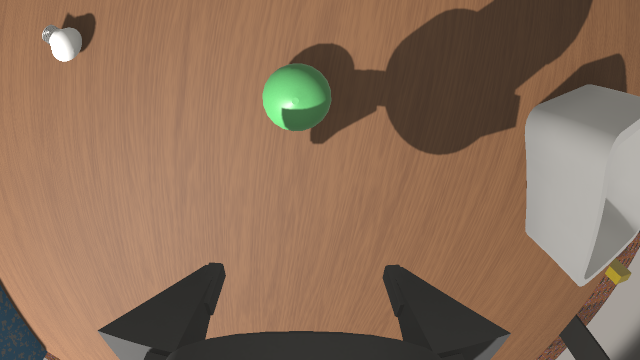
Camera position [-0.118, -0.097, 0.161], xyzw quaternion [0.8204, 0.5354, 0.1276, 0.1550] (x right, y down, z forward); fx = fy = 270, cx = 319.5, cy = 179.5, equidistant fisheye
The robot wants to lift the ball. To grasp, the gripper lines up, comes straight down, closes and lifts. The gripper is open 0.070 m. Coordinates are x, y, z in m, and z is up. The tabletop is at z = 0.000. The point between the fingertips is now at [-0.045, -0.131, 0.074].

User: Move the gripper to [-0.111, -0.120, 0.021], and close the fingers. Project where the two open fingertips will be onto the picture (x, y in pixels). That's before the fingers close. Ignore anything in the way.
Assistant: [208, 103] and [339, 103]

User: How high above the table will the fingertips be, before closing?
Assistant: 0.021 m

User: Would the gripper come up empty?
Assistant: No.
